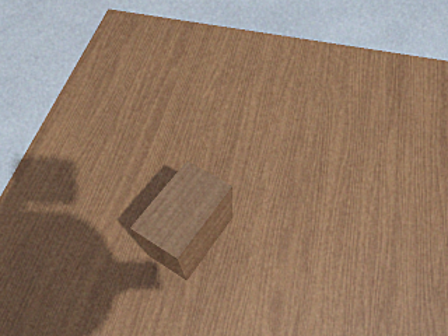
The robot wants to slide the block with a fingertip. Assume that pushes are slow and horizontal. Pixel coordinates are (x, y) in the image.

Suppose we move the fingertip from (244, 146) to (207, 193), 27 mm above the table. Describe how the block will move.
It slides along with almost no turn.
